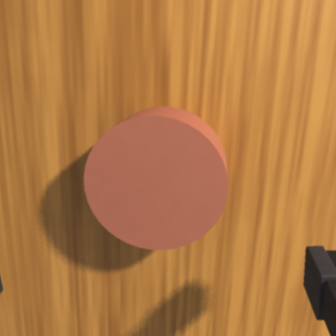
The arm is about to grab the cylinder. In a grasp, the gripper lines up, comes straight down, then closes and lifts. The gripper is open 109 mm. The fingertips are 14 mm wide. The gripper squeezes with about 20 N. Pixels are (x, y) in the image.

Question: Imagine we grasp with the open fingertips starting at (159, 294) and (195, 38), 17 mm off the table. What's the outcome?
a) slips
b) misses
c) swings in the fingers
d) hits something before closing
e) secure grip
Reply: e
